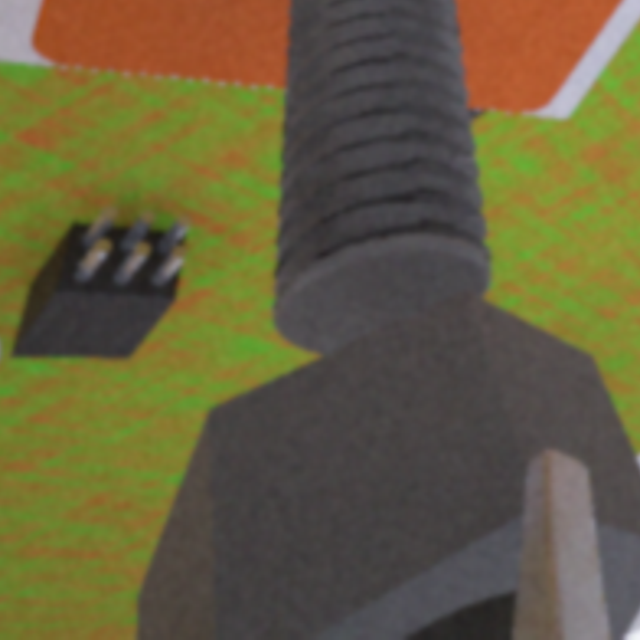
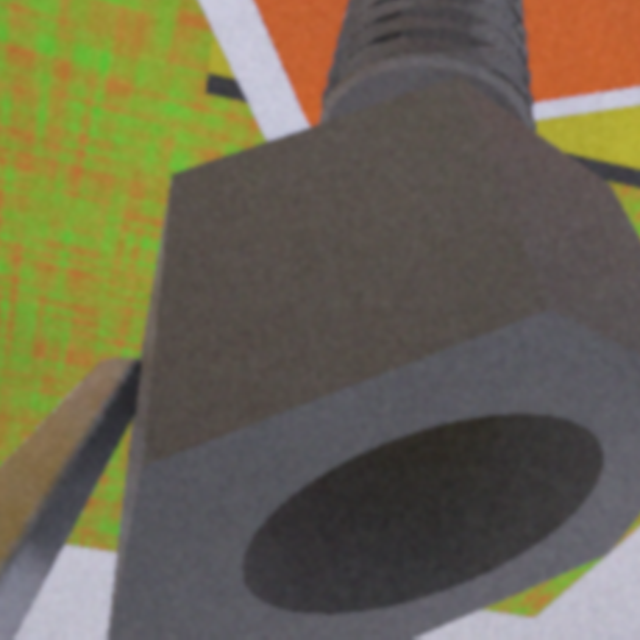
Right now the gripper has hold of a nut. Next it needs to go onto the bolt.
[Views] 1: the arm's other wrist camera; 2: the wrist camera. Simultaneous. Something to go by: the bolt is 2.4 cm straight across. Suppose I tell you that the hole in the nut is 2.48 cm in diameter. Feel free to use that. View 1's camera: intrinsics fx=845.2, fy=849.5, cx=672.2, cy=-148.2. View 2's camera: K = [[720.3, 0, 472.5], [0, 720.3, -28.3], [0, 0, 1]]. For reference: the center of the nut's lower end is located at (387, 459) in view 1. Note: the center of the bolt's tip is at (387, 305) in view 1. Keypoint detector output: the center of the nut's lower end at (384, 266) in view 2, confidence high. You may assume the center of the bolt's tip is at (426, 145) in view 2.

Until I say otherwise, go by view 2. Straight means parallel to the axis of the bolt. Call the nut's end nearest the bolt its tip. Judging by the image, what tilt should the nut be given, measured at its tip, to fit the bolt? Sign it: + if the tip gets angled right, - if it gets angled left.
15°
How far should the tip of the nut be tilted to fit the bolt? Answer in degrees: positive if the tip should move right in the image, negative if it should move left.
+15°
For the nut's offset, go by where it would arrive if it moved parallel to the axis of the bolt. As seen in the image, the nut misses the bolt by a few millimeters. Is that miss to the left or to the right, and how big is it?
To the left, 3 mm
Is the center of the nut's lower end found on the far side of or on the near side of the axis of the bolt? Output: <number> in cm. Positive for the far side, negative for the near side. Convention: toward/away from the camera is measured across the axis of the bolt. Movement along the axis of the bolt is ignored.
0.2
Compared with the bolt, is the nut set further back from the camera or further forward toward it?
Further back
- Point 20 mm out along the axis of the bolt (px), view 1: (396, 521)
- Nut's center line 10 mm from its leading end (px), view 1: (409, 566)
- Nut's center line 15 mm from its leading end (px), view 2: (417, 438)
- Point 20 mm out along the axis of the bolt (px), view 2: (412, 322)
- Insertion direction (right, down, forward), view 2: [0.00, -0.52, 0.85]
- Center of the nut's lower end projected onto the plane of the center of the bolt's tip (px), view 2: (397, 154)
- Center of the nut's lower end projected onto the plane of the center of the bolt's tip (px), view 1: (382, 321)
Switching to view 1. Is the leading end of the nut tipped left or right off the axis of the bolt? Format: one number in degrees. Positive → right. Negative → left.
-9
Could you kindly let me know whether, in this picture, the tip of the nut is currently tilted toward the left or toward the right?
The tip is tilted toward the left.
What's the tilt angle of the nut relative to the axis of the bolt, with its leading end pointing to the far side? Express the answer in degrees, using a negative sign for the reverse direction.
13
